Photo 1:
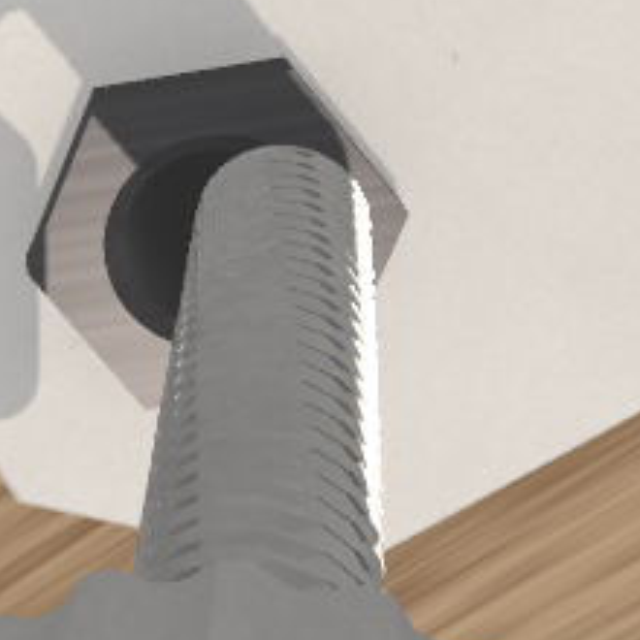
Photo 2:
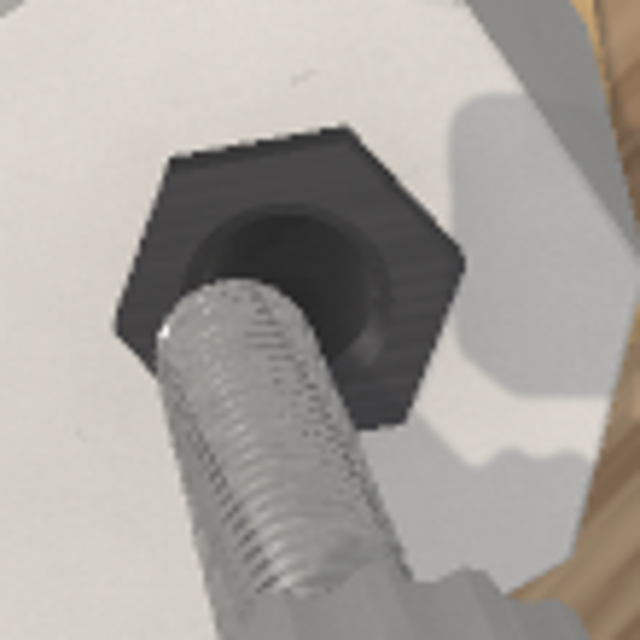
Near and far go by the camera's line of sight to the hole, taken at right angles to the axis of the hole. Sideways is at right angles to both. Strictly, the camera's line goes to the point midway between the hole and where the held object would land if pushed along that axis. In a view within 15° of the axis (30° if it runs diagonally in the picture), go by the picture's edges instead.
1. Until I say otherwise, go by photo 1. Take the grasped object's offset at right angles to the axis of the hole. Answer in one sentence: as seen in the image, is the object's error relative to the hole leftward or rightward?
Its error is rightward.
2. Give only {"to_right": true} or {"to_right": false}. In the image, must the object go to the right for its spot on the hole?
{"to_right": false}
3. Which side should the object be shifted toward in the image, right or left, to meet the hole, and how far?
Left, 6.2 mm
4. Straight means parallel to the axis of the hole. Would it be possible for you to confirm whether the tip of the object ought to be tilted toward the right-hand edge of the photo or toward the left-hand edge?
It ought to be tilted toward the left-hand edge.
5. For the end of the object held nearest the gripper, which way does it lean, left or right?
left
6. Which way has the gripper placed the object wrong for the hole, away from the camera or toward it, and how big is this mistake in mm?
Toward the camera, 1.0 mm.
